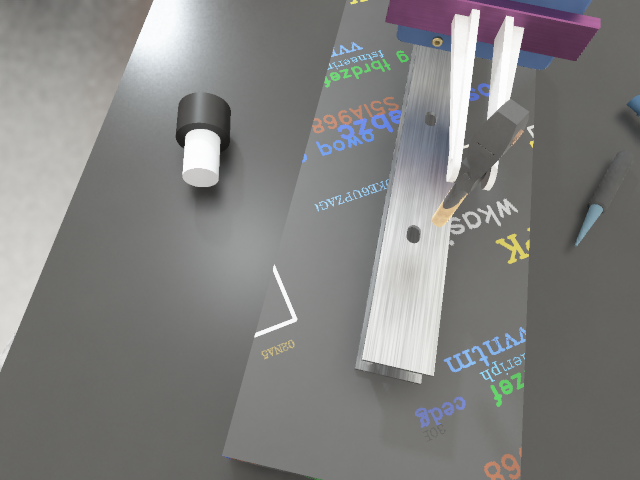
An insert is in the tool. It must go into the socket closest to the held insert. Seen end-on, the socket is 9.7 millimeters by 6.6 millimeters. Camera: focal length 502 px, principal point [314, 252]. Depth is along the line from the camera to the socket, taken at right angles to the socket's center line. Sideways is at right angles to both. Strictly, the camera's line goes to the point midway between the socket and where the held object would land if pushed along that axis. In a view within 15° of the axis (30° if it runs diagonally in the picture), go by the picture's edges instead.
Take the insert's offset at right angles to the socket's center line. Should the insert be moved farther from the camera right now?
Yes

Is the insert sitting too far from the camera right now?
No

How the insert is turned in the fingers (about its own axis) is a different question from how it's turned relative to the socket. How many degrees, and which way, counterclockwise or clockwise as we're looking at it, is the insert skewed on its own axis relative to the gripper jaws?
30 degrees clockwise

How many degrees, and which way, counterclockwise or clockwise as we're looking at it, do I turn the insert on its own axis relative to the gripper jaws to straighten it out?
30 degrees counterclockwise

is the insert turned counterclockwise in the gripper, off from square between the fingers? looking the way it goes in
no

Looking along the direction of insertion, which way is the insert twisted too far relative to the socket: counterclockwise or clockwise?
clockwise

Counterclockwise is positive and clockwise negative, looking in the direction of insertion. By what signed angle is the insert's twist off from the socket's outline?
-30°

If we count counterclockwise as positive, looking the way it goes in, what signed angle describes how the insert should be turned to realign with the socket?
30°

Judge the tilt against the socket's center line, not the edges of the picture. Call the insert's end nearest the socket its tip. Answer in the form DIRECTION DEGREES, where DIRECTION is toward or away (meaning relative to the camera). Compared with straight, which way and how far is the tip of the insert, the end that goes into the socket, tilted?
toward 2

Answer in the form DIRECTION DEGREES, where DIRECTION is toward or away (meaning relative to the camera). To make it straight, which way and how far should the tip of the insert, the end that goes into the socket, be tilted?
away 2

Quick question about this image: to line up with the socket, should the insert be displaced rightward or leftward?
It should be displaced leftward.

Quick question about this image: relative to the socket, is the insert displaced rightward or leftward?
It's displaced rightward.

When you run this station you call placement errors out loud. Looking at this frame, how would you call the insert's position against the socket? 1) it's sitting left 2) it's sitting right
2
